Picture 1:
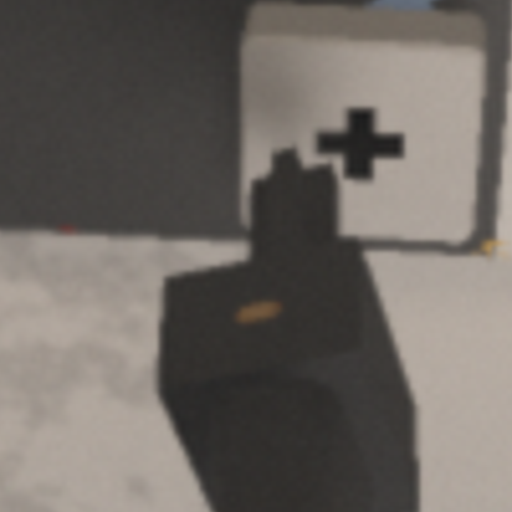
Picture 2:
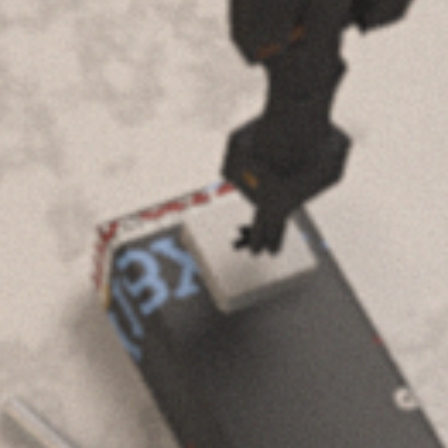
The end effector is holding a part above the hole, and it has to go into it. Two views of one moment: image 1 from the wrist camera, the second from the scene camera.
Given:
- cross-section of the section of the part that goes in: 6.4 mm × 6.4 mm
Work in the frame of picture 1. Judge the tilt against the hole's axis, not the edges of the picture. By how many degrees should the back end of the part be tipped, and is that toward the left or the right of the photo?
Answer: 4°, toward the left.
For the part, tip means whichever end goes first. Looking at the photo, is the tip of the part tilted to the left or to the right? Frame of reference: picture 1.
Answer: To the left.
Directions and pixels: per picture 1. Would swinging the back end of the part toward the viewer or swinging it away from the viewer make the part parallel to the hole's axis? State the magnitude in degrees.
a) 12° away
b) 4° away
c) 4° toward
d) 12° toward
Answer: c
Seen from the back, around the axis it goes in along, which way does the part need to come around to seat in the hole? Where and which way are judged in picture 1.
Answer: Clockwise
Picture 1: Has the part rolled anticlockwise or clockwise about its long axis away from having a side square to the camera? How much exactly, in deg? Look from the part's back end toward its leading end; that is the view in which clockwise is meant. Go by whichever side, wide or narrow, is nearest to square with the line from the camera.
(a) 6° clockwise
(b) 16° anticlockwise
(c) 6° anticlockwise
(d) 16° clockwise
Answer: b
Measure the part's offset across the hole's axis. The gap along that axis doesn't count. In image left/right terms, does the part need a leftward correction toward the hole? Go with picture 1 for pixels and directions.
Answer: No
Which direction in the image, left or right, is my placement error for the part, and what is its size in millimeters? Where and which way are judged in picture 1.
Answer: Left, 4.5 mm
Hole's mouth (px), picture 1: (359, 144)
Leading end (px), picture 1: (295, 179)
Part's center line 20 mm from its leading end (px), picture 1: (292, 368)
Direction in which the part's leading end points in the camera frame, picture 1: [0.00, -0.73, 0.69]
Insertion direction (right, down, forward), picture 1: [0.07, -0.67, 0.74]
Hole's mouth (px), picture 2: (249, 240)
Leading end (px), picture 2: (264, 244)
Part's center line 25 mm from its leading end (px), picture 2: (288, 148)
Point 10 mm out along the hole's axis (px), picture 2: (256, 207)
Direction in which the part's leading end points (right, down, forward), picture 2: [-0.12, 0.57, 0.81]
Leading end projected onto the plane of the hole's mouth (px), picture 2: (261, 260)
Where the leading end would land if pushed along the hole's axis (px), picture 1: (300, 140)
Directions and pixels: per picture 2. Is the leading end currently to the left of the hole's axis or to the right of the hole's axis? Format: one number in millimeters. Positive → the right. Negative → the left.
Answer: 2.6
